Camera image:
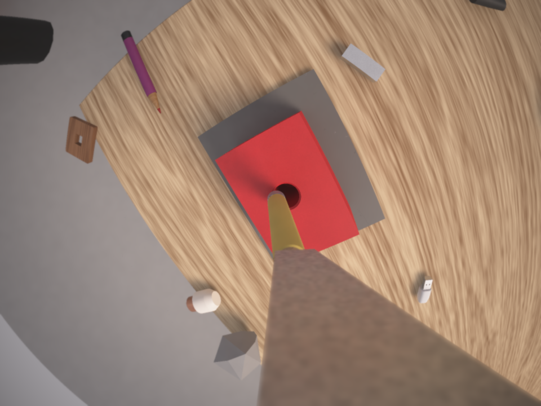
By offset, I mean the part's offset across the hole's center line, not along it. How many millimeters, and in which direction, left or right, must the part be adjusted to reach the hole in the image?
5.5 mm, right
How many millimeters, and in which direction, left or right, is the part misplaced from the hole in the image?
5.5 mm, left
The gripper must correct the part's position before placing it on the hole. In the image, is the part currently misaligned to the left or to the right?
To the left
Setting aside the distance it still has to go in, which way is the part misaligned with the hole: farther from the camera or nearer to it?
Farther
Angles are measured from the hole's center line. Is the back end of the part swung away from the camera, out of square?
No
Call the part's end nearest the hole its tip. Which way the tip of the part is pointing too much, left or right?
It points too much to the left.
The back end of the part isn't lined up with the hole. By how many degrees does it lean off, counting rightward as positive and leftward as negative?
+8°
